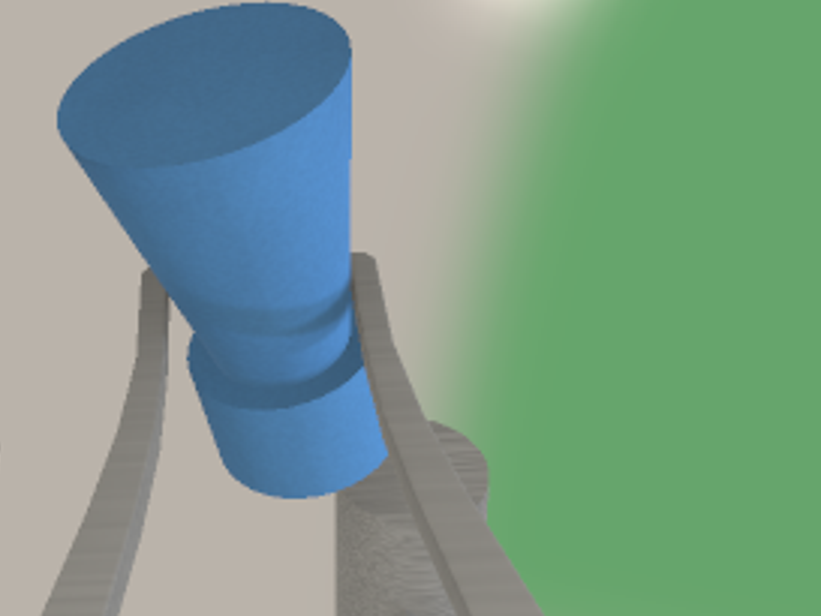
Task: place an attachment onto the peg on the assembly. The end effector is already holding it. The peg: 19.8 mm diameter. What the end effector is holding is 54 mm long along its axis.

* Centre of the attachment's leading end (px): (308, 426)
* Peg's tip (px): (411, 468)
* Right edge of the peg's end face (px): (489, 472)
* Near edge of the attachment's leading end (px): (306, 499)
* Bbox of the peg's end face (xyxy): [334, 417, 488, 525]
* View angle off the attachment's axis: 46°
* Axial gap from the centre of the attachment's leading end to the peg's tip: 5.9 mm
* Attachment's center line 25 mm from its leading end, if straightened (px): (306, 270)
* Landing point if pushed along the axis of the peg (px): (309, 461)
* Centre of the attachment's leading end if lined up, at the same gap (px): (412, 434)
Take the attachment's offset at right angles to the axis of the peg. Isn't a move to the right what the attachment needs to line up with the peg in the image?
Yes
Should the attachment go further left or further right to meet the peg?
right
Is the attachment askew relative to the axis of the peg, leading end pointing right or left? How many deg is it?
12° right
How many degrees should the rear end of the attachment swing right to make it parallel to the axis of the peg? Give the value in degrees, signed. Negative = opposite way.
12
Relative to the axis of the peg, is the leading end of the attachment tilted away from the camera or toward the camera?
Away
